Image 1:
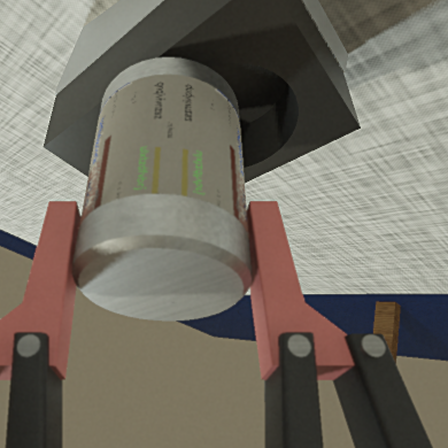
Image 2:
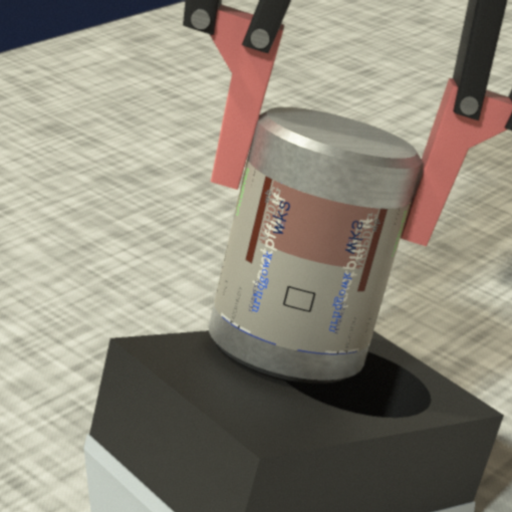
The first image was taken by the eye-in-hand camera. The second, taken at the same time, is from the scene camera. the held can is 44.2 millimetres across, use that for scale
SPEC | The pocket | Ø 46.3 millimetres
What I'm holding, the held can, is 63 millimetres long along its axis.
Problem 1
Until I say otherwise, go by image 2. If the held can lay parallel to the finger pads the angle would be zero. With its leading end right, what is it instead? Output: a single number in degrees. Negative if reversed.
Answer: 3
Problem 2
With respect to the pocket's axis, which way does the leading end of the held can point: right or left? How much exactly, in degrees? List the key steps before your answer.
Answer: Leading end at (285, 349)
50 mm back along its center line: (329, 179)
If it were straight, that would be at (332, 180)
The difference has a component of 2.5 px left
At about 3.81 px/mm, that's 2.5 / 3.81 = 0.7 mm
Its back end leans asin(0.7 / 50) = 1° that way, so its leading end points right
Final answer: Right, 1°
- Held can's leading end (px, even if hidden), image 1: (169, 114)
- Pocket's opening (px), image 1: (226, 124)
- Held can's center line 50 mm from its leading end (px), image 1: (162, 245)
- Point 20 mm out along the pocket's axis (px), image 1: (230, 169)
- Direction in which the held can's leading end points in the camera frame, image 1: [0.05, -0.85, 0.53]
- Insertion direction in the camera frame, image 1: [0.03, -0.85, 0.53]
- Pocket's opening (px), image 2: (351, 377)
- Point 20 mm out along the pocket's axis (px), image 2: (371, 311)
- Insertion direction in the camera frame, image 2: [-0.28, 0.89, 0.36]
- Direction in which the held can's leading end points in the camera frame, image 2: [-0.26, 0.89, 0.36]
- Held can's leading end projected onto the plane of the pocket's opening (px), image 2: (284, 354)
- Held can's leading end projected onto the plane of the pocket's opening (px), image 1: (169, 111)
